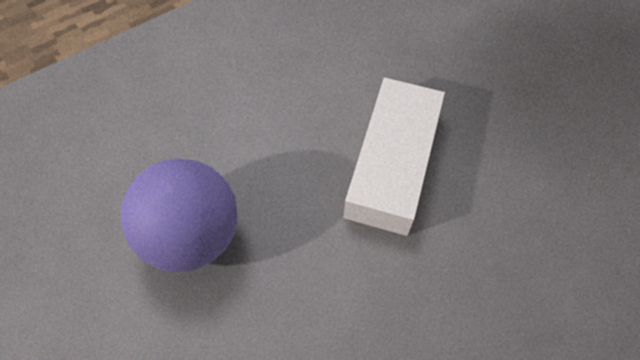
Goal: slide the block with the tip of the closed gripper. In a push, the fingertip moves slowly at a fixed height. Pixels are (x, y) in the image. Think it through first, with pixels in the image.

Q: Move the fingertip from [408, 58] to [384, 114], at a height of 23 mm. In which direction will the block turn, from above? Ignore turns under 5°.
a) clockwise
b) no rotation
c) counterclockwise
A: Center of mass: [395, 153]
Looking along the push, its line passes 17 mm right of the center of mass.
Pushing on the right turns it counterclockwise.
Answer: c
